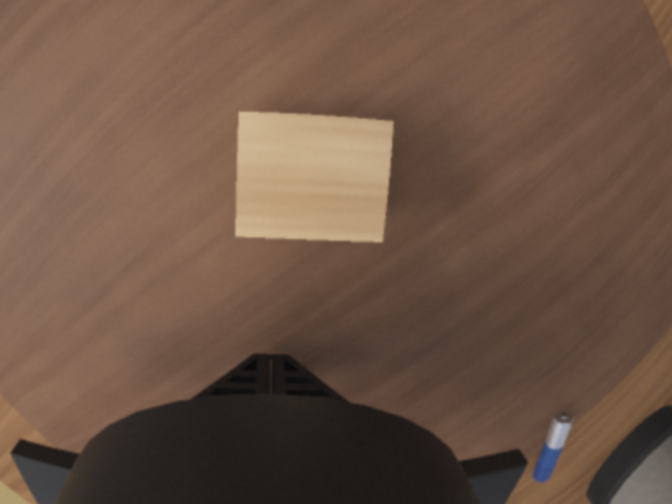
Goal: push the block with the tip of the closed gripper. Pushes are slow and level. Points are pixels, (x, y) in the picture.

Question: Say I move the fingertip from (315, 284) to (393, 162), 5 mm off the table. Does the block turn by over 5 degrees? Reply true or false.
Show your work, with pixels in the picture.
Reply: In the picture, it goes mostly up.
The center of mass is at (309, 171). Projected to the push's height, it's at (306, 168).
The push's line passes right of the center of mass.
Pushing up, right of the center of mass, turns it counterclockwise.
Answer: true
